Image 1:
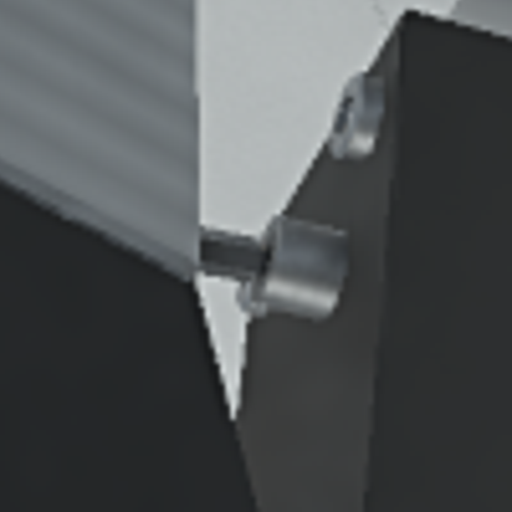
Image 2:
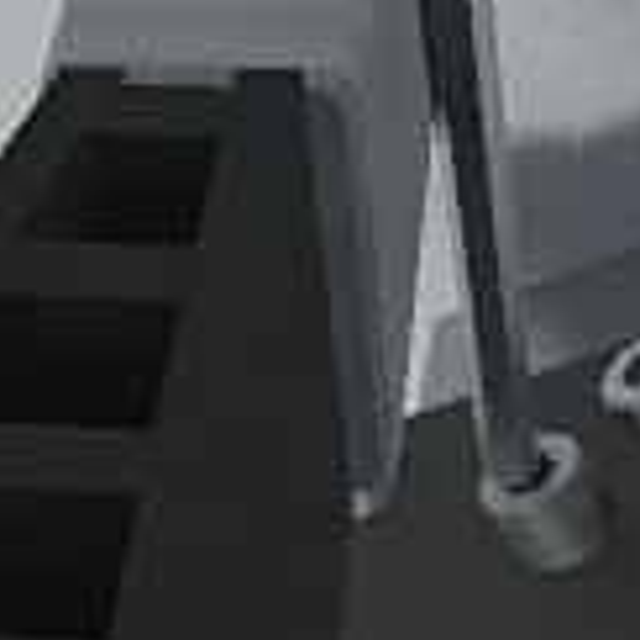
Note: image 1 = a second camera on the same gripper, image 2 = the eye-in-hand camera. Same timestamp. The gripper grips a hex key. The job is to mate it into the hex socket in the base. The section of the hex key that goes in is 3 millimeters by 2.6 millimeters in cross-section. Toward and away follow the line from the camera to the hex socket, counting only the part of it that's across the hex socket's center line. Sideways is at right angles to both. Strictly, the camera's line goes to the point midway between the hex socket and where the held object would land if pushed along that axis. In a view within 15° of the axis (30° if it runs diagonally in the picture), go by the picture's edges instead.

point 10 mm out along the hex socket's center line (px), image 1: (118, 217)
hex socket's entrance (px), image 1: (265, 258)
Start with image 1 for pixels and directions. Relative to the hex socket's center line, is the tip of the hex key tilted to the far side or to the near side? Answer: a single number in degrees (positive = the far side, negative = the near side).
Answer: 34
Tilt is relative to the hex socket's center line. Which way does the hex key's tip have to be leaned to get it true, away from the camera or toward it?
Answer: Toward
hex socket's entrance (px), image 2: (529, 473)
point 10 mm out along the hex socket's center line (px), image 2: (437, 343)
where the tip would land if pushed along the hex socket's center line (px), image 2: (518, 475)
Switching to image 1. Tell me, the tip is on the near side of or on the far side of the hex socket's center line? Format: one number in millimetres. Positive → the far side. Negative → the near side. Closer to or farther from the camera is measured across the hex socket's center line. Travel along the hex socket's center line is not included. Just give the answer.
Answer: 1
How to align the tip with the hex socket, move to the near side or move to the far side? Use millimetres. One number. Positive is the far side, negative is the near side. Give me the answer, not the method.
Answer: -1
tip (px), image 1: (250, 259)
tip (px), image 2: (510, 465)
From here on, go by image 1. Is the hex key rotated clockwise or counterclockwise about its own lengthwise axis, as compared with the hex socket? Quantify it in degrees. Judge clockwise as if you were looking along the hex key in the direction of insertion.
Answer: Unclear from this view: probably between 31 deg clockwise and 1 deg counterclockwise. I'd look again from closer, or from another side.
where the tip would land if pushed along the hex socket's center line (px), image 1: (262, 263)
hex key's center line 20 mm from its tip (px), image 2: (489, 287)
